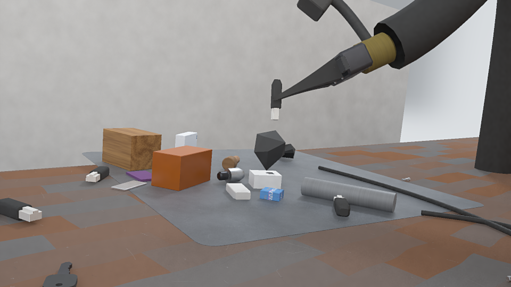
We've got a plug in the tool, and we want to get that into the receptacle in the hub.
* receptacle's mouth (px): [270, 173]
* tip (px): [275, 119]
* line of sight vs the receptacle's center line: 78°
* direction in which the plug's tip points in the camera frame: [-0.04, 1.00, -0.04]
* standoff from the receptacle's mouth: 70.1 mm
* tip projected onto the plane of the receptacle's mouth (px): [270, 173]
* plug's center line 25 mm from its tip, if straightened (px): [277, 100]
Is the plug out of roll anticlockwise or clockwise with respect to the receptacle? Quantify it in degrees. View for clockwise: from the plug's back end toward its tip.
Unclear from this view: somewhere between 36° clockwise and 15° anticlockwise. I'd look again from closer, or from another side.
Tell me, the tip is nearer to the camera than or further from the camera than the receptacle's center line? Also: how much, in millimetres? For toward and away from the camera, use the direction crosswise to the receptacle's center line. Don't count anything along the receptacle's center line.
Unclear from this view: probably between 19.0 mm nearer and 8.0 mm further. I'd look again from closer, or from another side.
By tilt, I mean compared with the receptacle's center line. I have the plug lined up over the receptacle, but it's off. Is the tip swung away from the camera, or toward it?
Toward the camera.
